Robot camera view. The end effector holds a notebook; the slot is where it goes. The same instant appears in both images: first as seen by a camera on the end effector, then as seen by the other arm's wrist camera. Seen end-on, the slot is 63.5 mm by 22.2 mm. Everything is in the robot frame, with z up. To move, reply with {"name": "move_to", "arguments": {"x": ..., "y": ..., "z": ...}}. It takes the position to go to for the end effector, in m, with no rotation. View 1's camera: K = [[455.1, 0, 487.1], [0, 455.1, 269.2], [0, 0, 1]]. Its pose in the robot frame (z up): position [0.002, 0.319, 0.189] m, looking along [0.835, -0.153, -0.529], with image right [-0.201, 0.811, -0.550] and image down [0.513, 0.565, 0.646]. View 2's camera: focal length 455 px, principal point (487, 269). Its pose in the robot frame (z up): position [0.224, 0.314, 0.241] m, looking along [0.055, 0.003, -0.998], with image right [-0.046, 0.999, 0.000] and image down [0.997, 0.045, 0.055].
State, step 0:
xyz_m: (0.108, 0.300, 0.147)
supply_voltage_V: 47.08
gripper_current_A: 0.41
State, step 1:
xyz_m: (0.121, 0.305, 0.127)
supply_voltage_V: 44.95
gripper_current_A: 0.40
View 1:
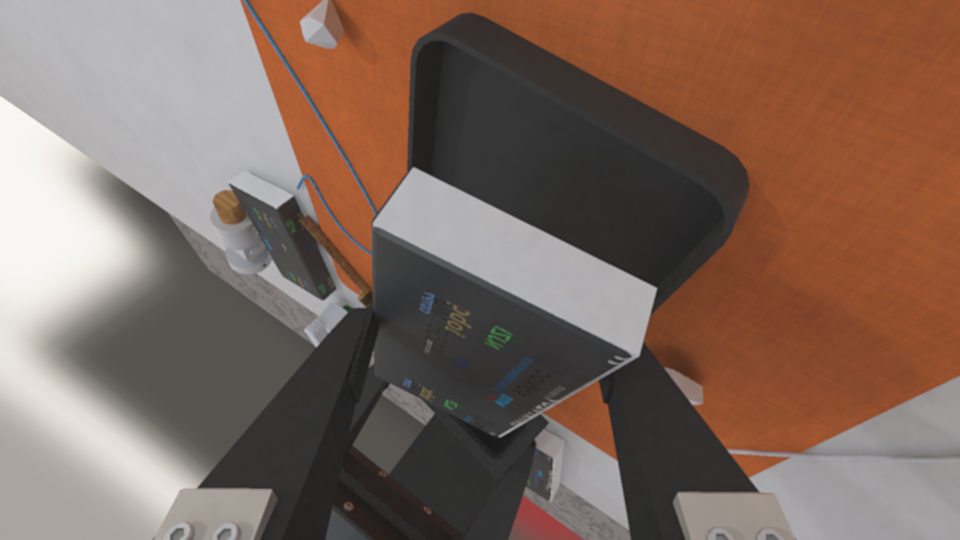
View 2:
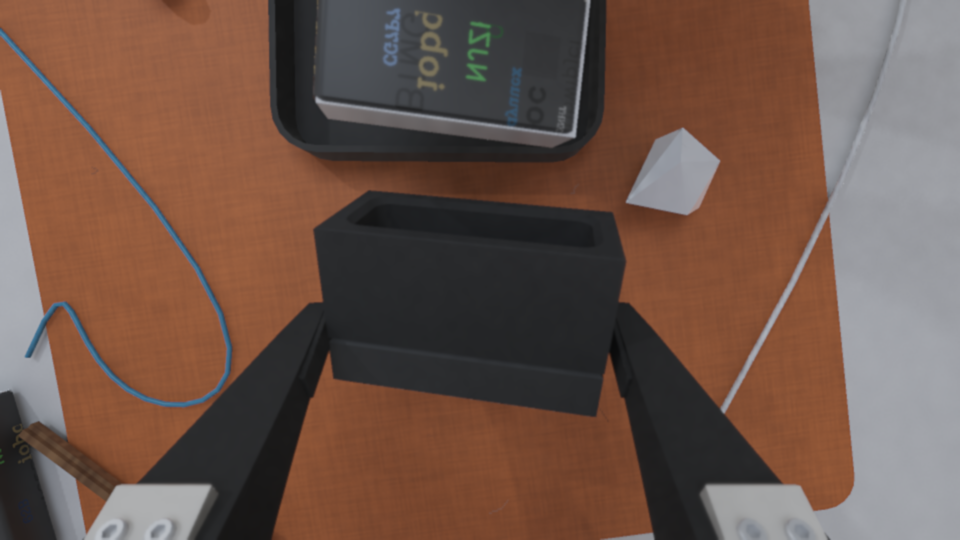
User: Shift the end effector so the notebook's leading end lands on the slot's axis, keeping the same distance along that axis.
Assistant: {"name": "move_to", "arguments": {"x": 0.120, "y": 0.313, "z": 0.126}}

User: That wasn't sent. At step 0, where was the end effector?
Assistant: (0.108, 0.300, 0.147)
